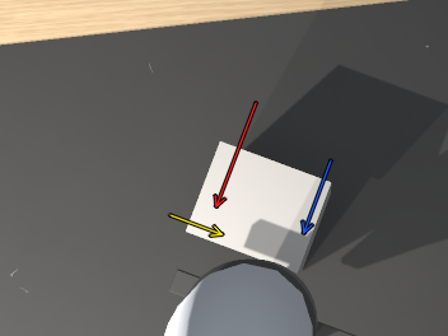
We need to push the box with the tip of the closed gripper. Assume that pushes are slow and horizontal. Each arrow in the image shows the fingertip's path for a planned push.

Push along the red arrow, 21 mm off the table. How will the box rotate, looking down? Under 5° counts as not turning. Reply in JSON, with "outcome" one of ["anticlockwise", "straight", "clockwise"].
{"outcome": "anticlockwise"}

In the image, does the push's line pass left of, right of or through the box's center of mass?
Left of it

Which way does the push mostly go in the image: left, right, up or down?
down

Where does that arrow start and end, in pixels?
From (256, 102) to (216, 206)
